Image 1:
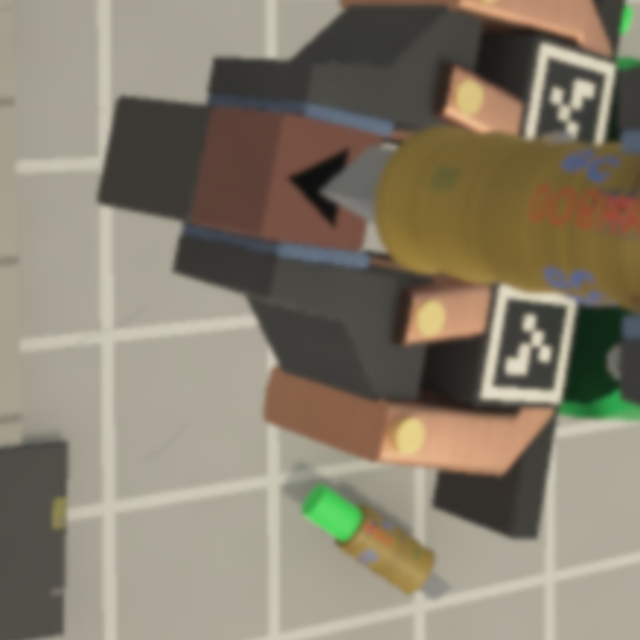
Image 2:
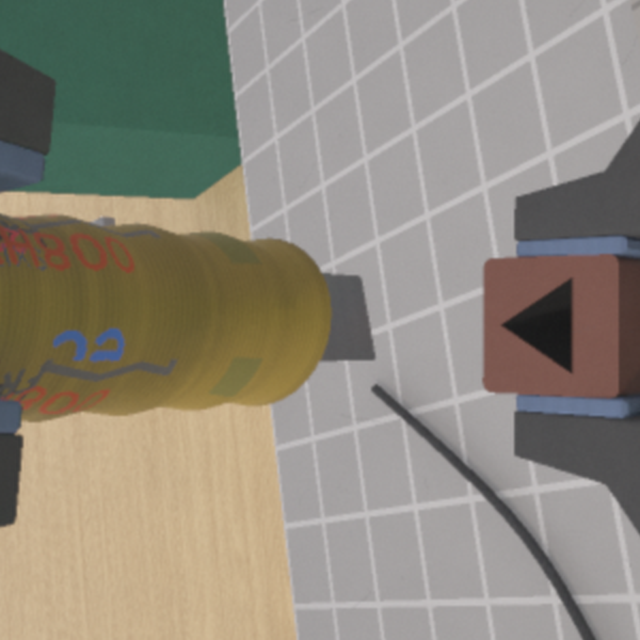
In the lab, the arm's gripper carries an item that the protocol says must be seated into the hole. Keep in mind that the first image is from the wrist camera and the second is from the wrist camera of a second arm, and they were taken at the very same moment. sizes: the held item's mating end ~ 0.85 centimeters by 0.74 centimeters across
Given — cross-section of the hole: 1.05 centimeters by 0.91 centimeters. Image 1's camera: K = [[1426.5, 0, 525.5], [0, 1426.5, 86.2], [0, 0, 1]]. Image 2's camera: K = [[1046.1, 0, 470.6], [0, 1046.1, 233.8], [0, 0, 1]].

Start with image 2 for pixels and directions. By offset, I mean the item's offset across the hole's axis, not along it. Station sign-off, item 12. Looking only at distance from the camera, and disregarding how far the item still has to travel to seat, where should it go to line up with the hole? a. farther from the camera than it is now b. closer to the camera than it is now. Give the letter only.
b

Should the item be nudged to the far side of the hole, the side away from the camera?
No

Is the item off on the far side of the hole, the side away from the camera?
Yes

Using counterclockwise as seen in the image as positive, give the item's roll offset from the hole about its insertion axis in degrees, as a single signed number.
14
